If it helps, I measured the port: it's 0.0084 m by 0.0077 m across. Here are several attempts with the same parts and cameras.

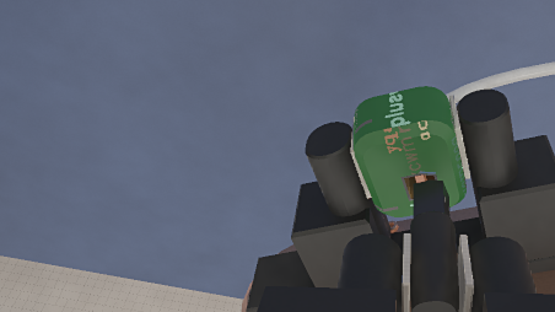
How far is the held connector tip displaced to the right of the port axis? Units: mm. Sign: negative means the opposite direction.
2
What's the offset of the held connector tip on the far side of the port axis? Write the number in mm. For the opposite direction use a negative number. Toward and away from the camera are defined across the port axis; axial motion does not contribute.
-4
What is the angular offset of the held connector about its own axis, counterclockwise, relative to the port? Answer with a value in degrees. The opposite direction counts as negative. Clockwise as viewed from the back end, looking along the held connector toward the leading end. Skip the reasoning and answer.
6

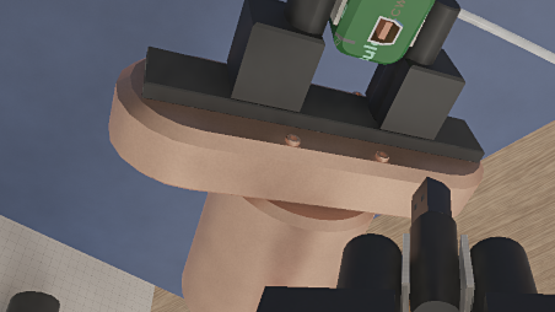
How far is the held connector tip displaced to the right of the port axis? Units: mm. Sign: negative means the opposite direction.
-2
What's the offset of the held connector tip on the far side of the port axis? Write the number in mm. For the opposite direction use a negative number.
3
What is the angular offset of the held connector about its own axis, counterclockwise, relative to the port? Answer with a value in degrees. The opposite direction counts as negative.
-1

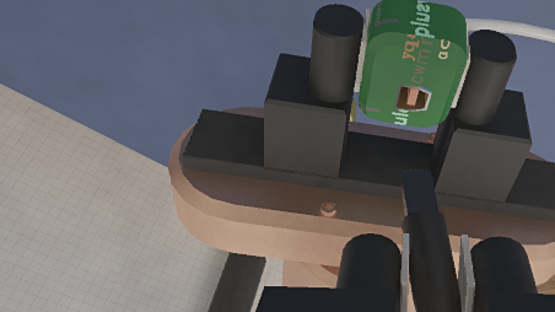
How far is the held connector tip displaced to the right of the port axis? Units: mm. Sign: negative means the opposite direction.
2
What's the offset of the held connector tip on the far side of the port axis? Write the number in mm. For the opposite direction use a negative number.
0
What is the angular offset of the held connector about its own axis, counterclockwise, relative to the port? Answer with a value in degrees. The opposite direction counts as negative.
10

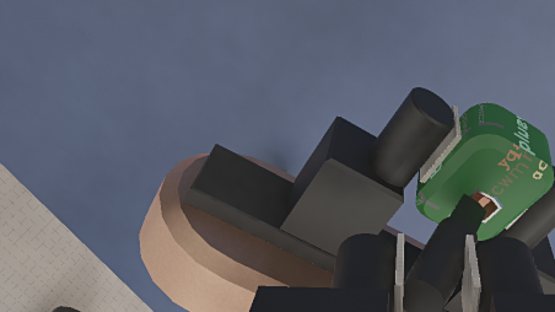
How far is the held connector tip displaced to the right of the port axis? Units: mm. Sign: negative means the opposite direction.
-3
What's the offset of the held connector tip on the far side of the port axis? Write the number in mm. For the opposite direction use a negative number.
-2
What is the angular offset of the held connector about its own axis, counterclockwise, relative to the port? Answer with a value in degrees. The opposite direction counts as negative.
11

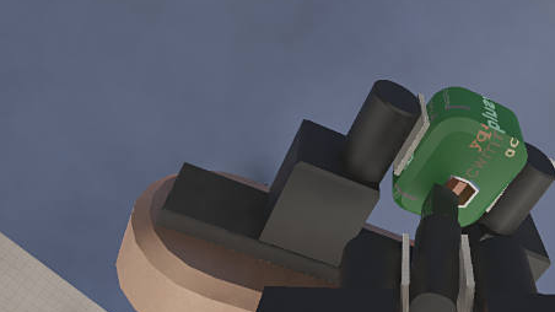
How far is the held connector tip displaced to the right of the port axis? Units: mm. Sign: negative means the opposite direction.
-4
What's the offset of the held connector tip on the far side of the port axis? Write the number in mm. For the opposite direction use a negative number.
-1
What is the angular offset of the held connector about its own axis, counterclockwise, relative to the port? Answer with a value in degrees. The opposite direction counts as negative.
7

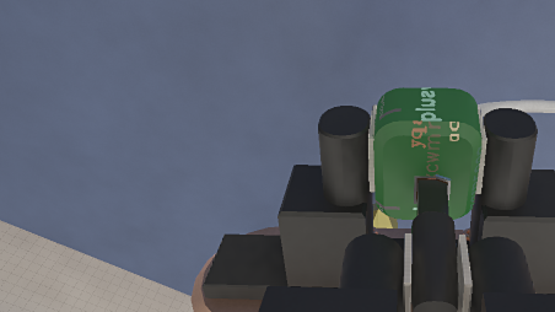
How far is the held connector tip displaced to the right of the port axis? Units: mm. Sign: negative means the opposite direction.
0
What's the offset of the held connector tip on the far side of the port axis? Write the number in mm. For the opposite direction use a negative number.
0
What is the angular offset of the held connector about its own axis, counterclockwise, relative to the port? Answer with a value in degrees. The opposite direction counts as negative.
0
